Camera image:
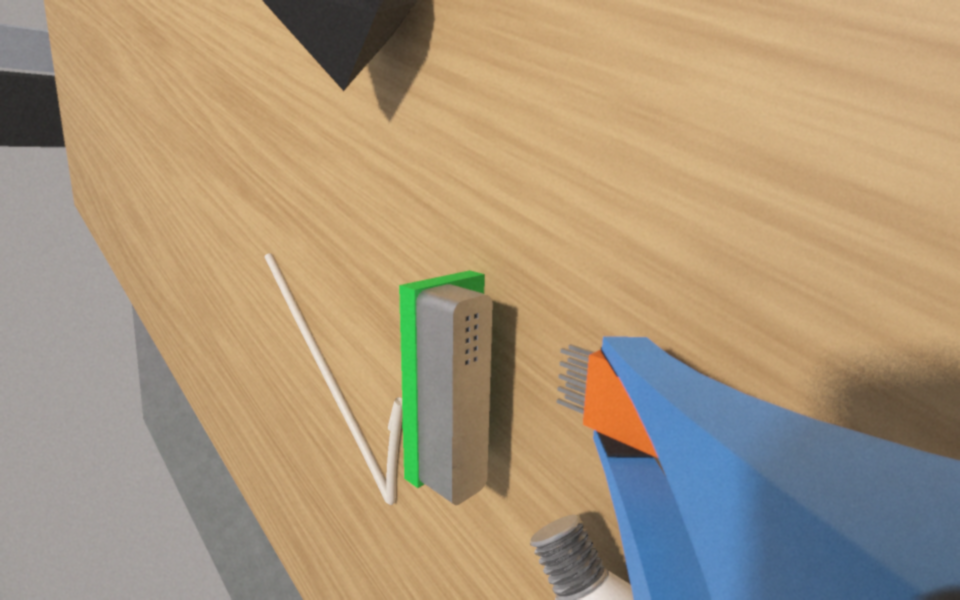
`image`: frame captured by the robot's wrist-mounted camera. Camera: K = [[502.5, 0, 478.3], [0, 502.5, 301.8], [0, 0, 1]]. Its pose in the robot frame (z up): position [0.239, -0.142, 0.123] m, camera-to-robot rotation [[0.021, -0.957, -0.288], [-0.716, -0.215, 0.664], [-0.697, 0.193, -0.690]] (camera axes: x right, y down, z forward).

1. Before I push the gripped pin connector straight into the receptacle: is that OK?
Yes. It's lined up and straight, so guide it straight in.
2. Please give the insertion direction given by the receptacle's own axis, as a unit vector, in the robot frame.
[0.00, 1.00, 0.00]
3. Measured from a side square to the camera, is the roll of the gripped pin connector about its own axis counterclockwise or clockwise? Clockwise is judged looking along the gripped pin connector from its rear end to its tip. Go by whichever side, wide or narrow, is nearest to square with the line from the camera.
Counterclockwise
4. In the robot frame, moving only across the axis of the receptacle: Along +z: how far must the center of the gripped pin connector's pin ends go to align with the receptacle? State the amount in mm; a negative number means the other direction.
0.0
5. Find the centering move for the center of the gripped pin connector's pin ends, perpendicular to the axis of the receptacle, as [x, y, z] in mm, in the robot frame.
[-0.1, 0.0, 0.0]
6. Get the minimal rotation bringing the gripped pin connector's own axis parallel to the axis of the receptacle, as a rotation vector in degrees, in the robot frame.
[0, 0, 0]
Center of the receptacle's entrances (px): [471, 339]
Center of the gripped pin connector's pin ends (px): [563, 373]
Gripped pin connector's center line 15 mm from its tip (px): [616, 393]
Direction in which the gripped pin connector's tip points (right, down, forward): [-0.72, -0.22, 0.66]
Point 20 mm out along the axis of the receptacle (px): [523, 359]
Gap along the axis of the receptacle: 33.4 mm
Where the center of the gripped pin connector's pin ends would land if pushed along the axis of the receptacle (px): [471, 339]
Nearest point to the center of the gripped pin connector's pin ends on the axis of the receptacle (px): [563, 374]
